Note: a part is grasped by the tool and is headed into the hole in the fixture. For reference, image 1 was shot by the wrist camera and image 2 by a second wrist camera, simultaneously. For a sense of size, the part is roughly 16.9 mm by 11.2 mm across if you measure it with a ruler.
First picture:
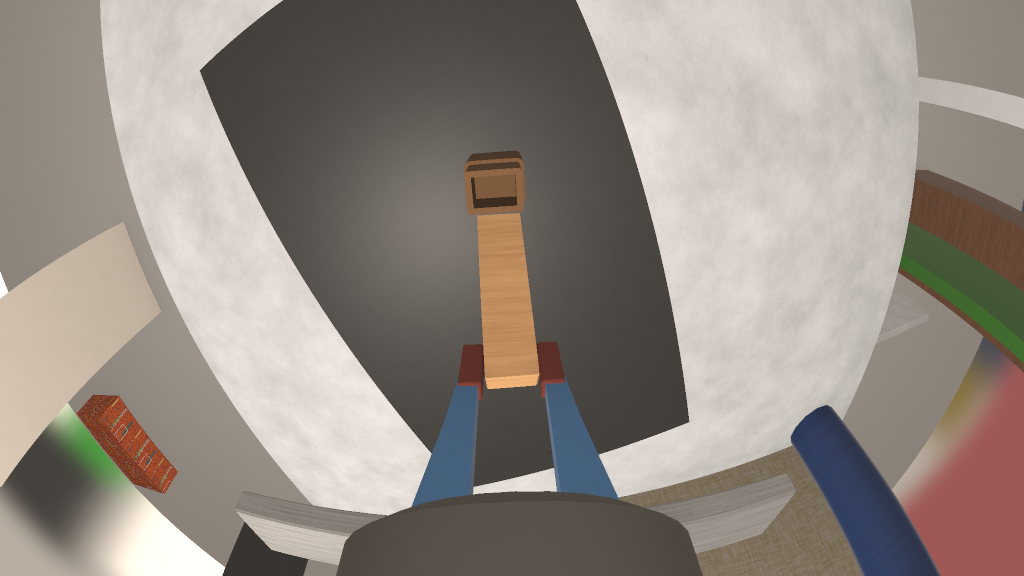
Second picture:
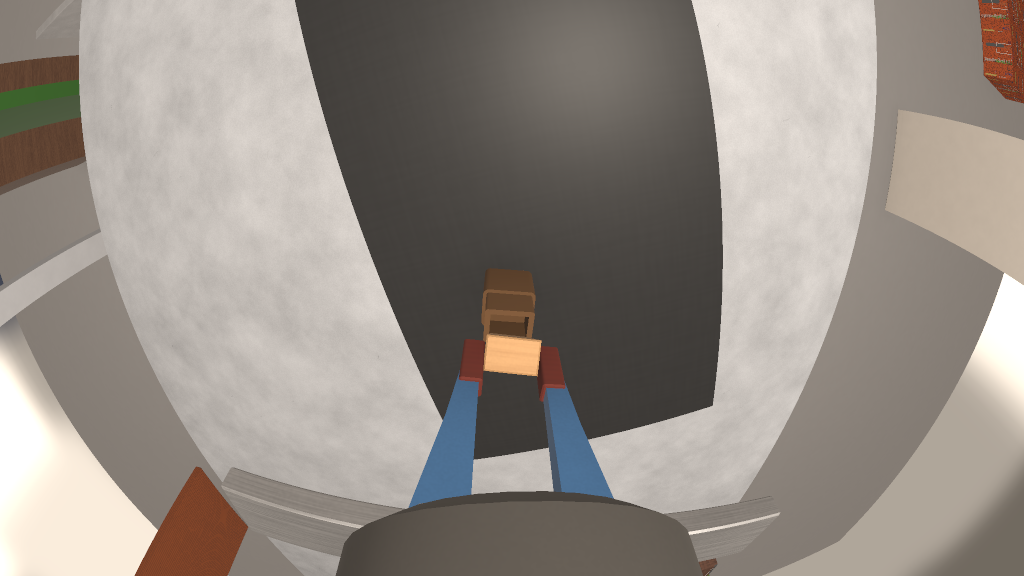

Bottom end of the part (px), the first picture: (498, 222)
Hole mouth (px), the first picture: (494, 191)
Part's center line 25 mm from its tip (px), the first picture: (503, 273)
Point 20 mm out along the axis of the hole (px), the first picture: (493, 202)
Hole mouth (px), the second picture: (508, 327)
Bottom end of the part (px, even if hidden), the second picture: (506, 346)
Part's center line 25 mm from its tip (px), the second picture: (508, 349)
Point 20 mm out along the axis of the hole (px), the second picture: (509, 348)
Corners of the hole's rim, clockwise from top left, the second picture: (490, 314), (529, 316), (525, 340), (488, 337)
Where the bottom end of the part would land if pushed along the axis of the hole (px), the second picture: (506, 317)
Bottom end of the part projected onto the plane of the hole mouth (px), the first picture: (499, 204)

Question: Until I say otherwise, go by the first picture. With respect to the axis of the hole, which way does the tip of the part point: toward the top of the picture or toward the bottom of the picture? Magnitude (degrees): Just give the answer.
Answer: 32° up

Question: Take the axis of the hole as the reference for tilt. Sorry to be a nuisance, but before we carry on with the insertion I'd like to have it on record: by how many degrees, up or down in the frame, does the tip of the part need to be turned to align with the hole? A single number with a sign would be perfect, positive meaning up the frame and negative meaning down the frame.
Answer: -32°

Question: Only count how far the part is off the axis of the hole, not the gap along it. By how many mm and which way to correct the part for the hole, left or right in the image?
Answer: 2.3 mm left

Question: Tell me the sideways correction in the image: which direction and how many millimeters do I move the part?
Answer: Left, 2.3 mm

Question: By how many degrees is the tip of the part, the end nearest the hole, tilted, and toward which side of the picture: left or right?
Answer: 4° to the left

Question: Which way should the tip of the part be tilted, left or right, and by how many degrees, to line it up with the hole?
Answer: Right, 4 degrees

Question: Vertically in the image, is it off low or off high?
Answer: Low

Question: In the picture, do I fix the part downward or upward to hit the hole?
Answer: Fix it upward in the picture.

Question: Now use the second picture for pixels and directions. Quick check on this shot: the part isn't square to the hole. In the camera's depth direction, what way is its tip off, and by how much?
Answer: Away from the camera, 32°

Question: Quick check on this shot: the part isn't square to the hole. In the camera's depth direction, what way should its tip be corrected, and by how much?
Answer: Toward the camera, 32°
